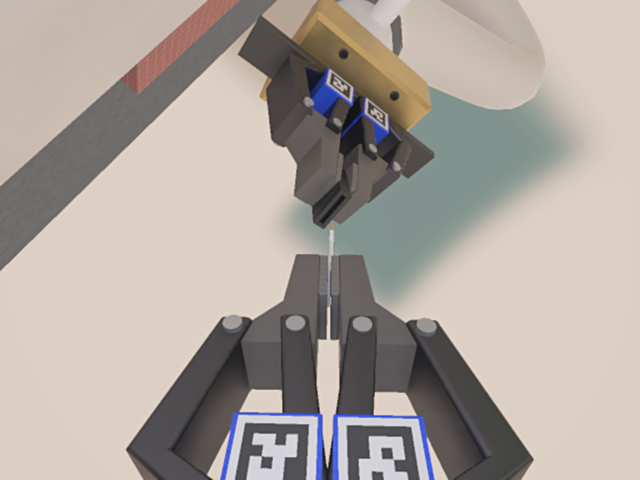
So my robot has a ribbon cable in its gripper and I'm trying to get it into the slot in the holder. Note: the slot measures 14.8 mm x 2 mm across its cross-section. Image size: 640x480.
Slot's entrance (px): x=332, y=210
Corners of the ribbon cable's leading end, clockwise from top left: x=330, y=223, x=333, y=223, x=333, y=255, x=330, y=255
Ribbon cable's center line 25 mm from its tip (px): x=329, y=286
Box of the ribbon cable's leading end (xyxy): [330, 223, 333, 255]
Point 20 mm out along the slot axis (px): x=336, y=239
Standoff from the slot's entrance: 17.9 mm
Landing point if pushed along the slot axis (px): x=328, y=214
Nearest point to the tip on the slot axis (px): x=336, y=235
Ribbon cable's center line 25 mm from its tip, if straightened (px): x=338, y=286

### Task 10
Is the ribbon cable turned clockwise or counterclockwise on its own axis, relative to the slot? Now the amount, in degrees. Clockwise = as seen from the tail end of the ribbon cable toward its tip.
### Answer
Counterclockwise, 37°

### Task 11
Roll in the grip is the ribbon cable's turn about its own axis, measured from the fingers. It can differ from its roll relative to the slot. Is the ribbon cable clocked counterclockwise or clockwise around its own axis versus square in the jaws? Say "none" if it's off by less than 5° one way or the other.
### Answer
none

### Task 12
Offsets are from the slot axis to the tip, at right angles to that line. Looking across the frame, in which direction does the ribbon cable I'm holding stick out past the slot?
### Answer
To the left.

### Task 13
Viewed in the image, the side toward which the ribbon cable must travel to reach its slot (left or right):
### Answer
Right

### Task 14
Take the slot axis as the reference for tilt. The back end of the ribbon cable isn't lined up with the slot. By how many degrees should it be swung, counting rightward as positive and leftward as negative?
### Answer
+7°

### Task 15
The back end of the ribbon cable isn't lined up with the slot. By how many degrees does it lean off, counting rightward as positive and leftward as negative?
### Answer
-7°

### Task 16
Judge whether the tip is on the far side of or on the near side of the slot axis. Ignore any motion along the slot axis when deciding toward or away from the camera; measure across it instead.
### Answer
Far side

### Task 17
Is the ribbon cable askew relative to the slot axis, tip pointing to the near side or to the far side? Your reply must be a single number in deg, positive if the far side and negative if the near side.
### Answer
1
